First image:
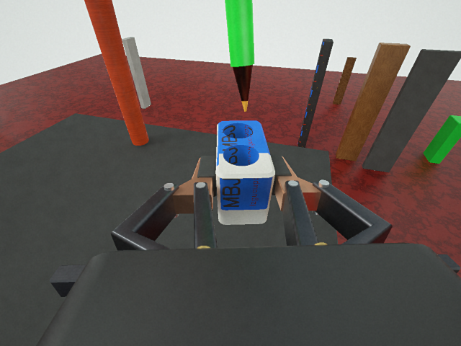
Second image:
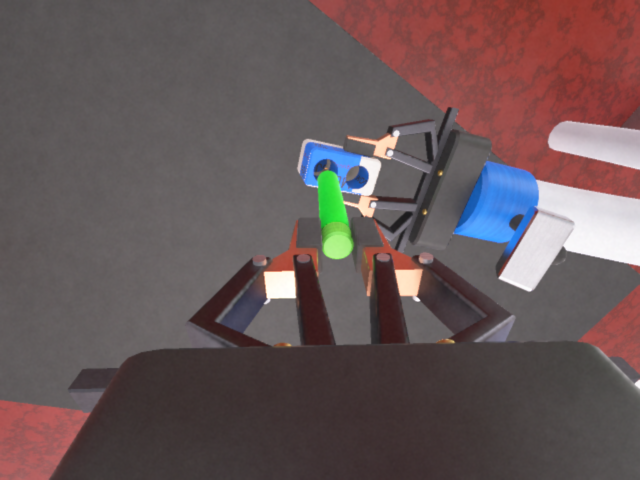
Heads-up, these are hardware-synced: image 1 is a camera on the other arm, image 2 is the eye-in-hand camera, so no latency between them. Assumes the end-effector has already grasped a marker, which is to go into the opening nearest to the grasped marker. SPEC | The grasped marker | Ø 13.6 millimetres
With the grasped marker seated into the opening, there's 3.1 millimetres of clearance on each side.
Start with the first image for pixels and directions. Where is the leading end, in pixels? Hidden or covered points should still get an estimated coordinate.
[245, 111]
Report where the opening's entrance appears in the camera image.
[238, 130]
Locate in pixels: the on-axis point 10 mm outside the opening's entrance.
[238, 115]
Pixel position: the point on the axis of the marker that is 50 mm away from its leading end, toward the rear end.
[239, 11]
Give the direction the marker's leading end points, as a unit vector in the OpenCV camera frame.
[0.10, 0.85, 0.52]
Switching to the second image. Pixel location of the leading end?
[326, 168]
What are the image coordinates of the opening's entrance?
[325, 171]
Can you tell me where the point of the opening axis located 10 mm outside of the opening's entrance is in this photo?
[328, 175]
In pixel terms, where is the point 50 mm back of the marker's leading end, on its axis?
[329, 194]
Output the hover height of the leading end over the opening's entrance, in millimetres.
11.2 mm
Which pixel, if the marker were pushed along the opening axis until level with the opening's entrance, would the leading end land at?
[322, 165]
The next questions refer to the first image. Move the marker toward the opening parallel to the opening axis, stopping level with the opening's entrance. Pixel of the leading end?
[244, 127]
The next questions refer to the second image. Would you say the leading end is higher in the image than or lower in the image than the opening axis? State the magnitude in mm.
Higher, 5.1 mm
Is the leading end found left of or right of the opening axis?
Left
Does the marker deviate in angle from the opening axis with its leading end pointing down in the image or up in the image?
Up
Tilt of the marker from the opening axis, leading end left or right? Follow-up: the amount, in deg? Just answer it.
Right, 11°
